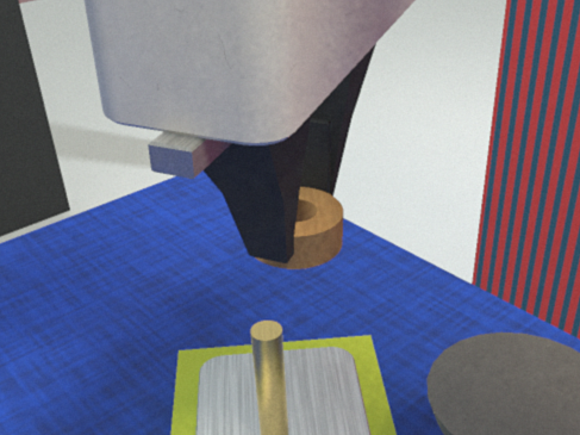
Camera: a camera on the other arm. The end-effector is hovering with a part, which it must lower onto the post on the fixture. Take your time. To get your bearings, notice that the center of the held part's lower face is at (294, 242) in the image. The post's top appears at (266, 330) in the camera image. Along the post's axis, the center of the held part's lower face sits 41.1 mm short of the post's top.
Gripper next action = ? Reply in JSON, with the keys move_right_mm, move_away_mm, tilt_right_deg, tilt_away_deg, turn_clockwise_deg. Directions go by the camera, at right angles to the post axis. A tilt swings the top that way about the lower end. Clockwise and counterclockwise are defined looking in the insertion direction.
{"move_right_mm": -10.2, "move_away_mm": 12.8, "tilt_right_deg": -2, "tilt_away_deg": 1, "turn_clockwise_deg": 0}

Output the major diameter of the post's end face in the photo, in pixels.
32 px

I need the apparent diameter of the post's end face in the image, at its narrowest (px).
20 px

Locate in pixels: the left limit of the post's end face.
(250, 331)

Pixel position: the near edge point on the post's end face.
(266, 340)

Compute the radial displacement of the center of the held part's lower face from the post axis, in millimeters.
16.3 mm
